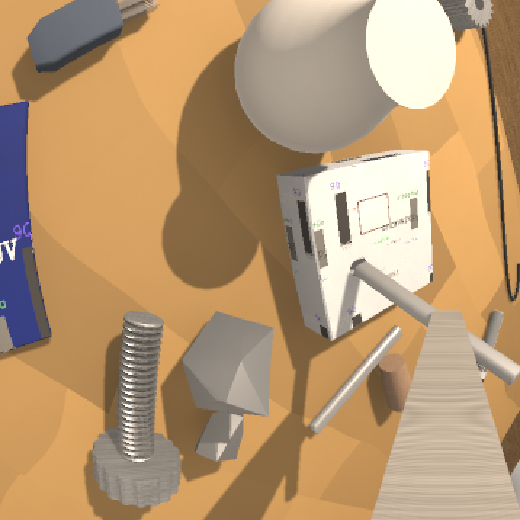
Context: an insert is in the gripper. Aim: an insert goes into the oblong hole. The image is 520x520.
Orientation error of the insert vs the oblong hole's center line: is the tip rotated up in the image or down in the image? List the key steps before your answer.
Tip at (360, 267)
50 mm back along its center line: (444, 326)
If it were straight, that would be at (447, 297)
The difference has a component of 29.0 px down in the image
At about 2.53 px/mm, that's 29.0 / 2.53 = 11.5 mm
Its back end leans asin(11.5 / 50) = 13° that way, so its tip points up in the image
Final answer: up
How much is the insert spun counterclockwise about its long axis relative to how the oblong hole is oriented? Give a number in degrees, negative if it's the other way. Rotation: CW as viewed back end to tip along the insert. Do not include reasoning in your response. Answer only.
3
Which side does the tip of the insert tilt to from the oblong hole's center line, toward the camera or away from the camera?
toward
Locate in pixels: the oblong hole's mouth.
(358, 267)
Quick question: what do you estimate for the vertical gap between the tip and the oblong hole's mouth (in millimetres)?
2.6 mm
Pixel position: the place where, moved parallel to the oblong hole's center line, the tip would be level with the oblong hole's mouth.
(356, 266)
